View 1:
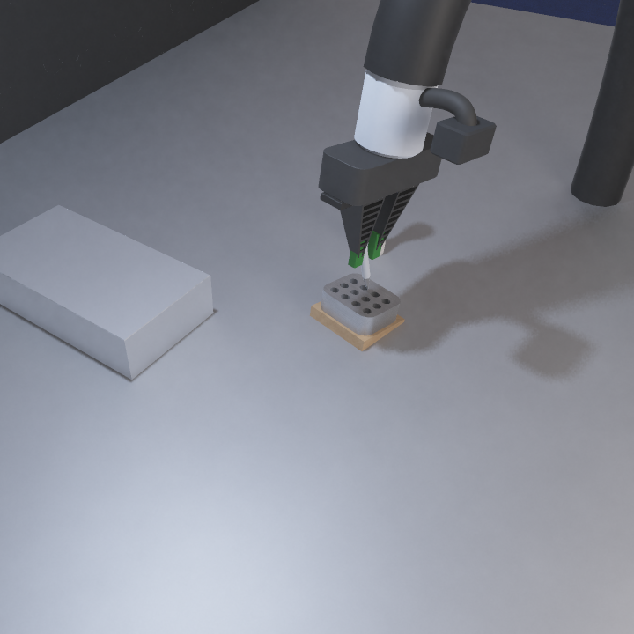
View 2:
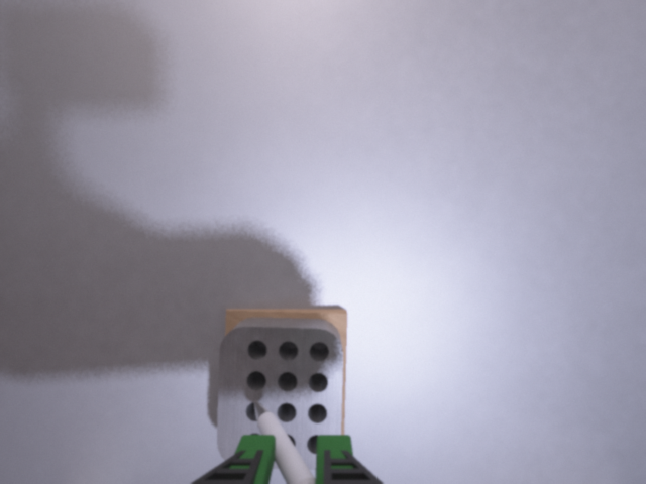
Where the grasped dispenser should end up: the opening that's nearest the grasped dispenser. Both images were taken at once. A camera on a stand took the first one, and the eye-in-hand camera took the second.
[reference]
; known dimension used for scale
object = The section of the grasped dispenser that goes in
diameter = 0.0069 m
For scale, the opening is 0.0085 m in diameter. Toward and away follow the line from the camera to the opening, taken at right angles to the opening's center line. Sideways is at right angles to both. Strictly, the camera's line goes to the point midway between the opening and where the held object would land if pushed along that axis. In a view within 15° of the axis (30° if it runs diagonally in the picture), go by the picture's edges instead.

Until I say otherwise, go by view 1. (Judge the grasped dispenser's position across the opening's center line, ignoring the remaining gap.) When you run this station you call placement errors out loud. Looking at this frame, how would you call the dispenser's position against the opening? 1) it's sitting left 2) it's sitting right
2
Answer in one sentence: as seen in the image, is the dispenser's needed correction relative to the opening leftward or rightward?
Its needed correction is leftward.
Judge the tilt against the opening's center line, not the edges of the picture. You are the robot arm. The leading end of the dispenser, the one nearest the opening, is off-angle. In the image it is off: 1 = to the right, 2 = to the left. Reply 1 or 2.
1
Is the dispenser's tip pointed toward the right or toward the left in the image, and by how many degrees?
Toward the right, 11.9°
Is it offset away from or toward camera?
Toward
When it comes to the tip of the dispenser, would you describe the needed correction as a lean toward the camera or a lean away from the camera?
Toward
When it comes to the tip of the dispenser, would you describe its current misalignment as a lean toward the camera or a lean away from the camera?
Away
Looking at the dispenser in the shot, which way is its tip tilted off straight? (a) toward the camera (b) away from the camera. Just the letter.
b
